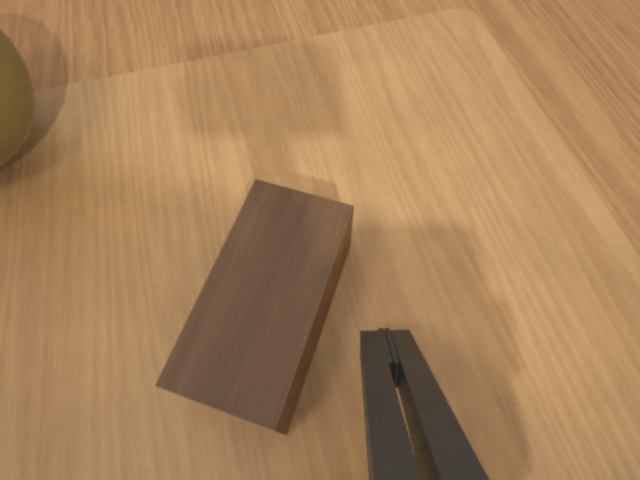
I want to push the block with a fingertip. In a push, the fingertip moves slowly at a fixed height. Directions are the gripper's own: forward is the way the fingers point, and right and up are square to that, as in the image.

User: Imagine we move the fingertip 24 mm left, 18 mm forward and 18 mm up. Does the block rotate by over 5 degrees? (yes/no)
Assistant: yes
